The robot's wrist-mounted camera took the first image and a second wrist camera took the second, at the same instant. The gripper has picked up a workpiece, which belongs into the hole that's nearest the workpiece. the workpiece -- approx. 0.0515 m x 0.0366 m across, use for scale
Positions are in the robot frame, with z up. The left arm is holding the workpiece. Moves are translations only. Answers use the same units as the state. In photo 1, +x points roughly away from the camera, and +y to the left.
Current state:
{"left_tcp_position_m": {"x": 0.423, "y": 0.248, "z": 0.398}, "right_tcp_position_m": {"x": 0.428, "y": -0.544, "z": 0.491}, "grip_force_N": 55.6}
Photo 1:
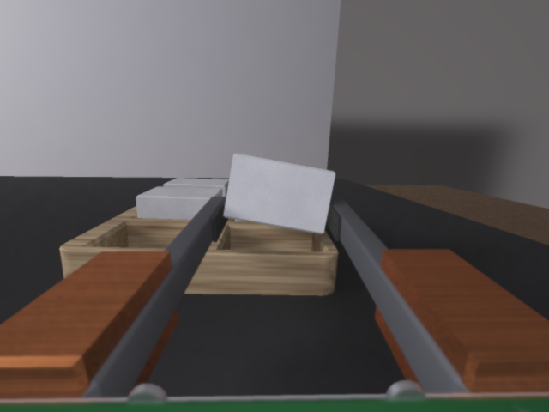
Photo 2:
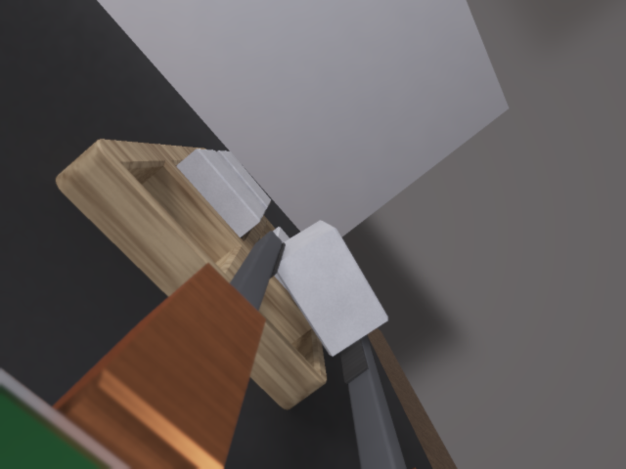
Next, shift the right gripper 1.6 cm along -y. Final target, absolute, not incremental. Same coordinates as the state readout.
{"x": 0.428, "y": -0.560, "z": 0.491}
